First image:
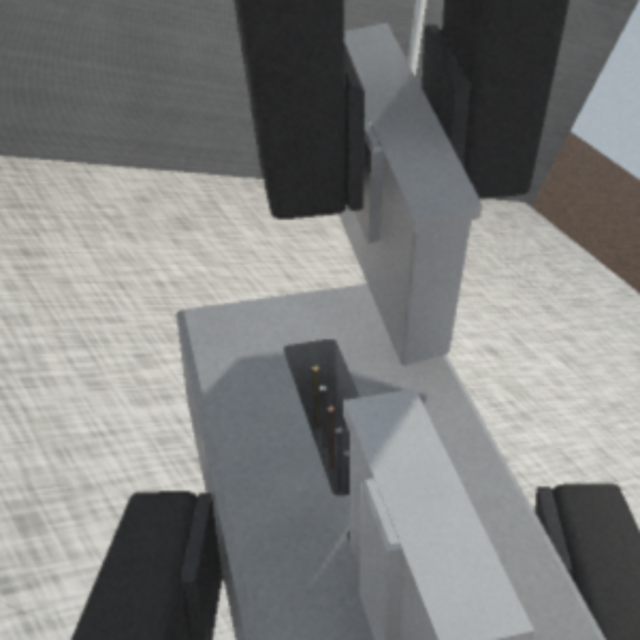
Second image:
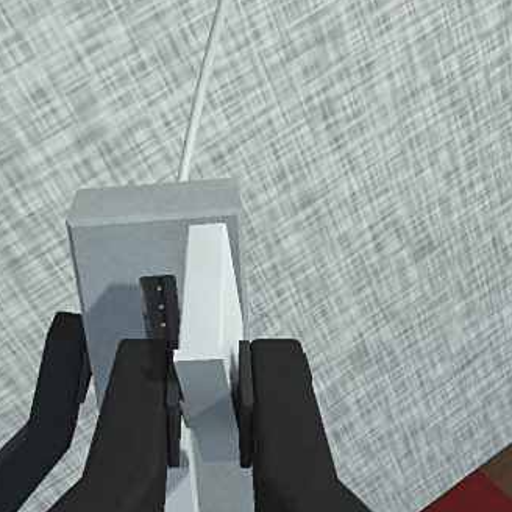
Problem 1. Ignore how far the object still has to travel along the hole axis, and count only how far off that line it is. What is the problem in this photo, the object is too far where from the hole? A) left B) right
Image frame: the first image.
B

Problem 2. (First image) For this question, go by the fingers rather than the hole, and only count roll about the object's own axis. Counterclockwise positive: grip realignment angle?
-8°

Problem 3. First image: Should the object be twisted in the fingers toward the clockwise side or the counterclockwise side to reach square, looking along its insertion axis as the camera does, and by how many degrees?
the clockwise side, 8 degrees

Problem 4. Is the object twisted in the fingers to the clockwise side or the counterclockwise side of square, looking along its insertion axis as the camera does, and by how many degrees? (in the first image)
the counterclockwise side, 8 degrees

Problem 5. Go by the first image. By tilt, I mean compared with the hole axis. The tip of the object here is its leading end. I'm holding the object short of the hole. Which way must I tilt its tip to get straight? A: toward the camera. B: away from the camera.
A

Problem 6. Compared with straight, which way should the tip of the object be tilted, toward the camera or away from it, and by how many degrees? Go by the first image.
Toward the camera, 20°

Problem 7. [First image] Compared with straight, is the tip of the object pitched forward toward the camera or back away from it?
The tip is pitched back away from the camera.

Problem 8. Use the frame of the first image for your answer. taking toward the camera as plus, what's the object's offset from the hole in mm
-19 mm

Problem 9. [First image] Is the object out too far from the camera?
Yes

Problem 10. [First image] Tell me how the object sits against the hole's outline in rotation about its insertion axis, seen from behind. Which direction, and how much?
Counterclockwise, 4 degrees

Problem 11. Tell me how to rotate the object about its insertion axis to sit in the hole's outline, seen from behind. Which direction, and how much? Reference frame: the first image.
Clockwise, 4 degrees
